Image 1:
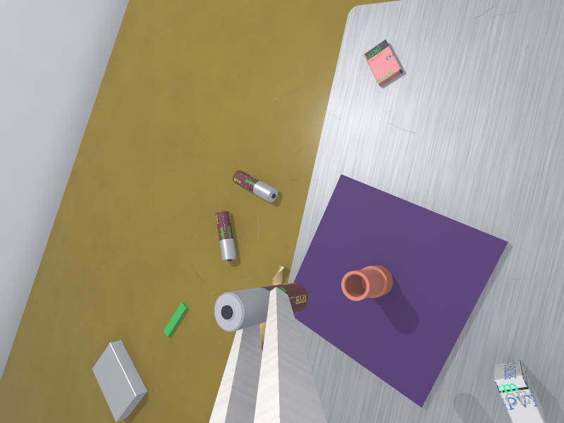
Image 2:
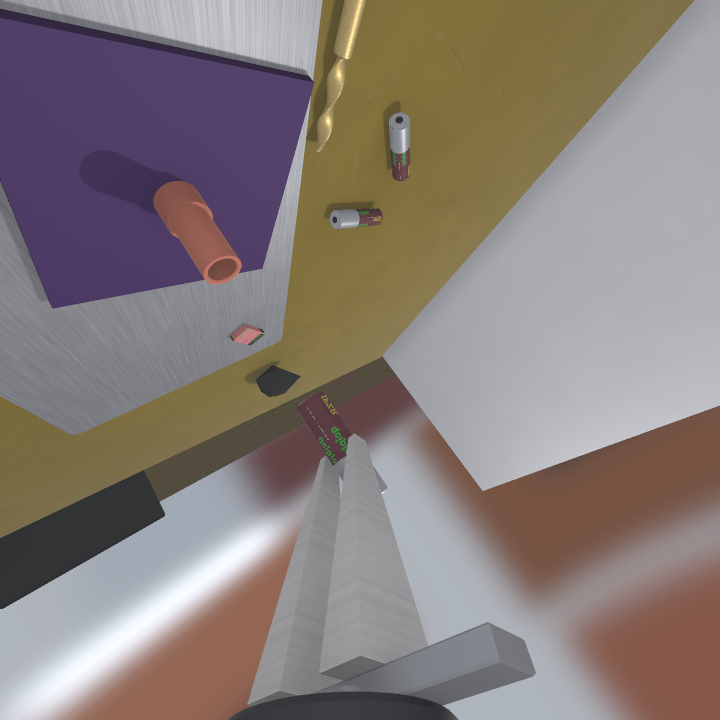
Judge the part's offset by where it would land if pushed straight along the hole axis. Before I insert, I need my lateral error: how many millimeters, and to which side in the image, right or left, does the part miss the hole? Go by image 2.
0.8 mm, right
